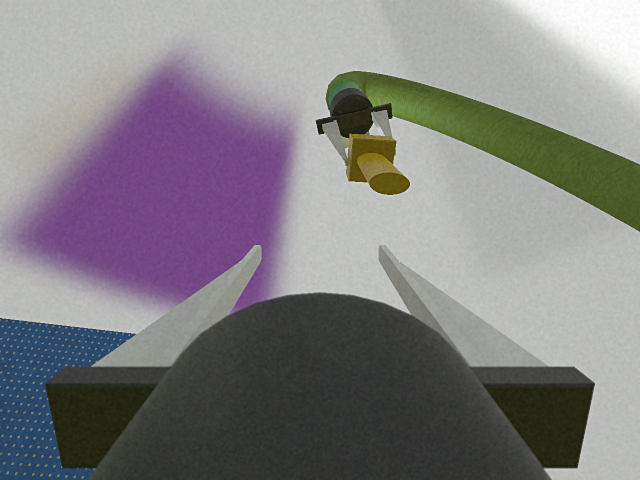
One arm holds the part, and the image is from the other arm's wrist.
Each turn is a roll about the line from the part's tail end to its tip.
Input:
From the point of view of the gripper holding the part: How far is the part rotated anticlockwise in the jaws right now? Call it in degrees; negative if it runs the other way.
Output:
16
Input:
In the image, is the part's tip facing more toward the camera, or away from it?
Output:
toward
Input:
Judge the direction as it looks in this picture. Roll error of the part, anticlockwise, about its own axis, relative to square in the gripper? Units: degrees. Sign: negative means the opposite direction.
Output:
-16
